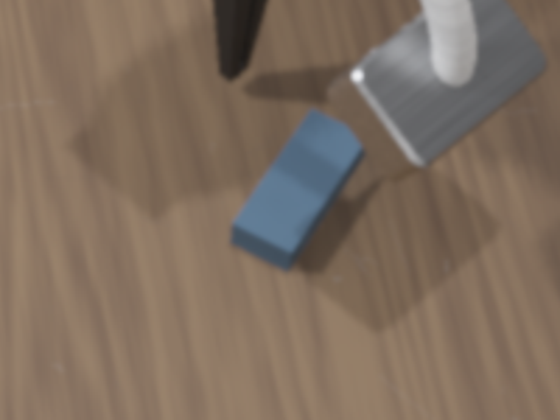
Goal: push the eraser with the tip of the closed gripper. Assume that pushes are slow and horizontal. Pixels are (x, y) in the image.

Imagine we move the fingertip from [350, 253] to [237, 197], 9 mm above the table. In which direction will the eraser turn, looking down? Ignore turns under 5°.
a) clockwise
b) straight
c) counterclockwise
a
